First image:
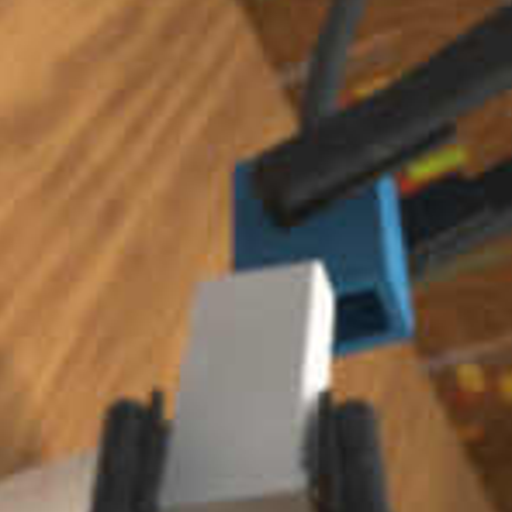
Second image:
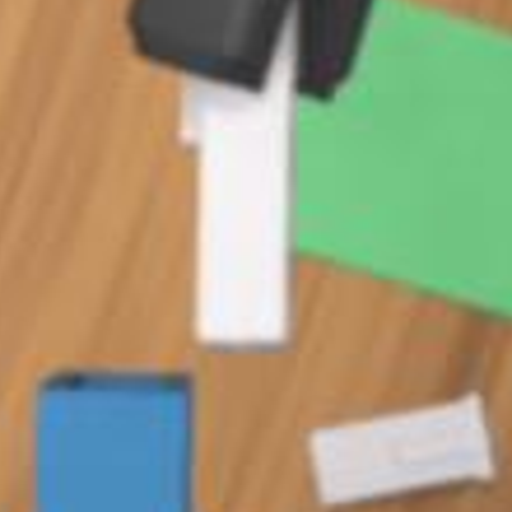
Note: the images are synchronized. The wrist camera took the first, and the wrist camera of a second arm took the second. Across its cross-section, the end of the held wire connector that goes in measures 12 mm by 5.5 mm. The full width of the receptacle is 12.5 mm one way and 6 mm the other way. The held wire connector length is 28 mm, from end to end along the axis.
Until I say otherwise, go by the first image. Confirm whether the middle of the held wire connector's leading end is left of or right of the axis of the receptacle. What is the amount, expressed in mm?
left, 5.4 mm

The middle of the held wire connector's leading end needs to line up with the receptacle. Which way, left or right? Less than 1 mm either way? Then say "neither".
right

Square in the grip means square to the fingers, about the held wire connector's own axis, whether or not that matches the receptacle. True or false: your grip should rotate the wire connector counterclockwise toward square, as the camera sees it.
False

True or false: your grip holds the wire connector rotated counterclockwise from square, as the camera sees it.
True

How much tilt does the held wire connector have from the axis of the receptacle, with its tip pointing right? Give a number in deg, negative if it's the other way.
5

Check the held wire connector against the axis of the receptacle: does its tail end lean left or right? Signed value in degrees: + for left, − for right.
5

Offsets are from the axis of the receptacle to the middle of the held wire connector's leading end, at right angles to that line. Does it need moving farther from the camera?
Yes.

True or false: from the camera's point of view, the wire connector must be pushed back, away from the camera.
True
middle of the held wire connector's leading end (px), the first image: [264, 290]
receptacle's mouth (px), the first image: [322, 324]
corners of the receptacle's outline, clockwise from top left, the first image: [251, 318], [376, 286], [393, 331], [270, 361]
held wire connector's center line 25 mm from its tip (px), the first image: [238, 494]
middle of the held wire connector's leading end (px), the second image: [243, 345]
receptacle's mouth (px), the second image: [118, 381]
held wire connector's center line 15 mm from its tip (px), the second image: [249, 110]
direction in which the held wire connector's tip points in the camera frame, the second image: [-0.03, 1.00, -0.06]
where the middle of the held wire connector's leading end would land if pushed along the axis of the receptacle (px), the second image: [242, 380]
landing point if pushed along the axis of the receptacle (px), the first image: [264, 275]

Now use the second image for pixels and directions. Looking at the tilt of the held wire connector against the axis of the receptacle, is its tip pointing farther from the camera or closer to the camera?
closer

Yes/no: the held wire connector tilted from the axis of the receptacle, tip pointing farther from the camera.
no

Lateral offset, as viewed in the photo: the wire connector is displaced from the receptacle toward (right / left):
Right

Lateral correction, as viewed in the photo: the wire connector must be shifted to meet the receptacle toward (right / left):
Left
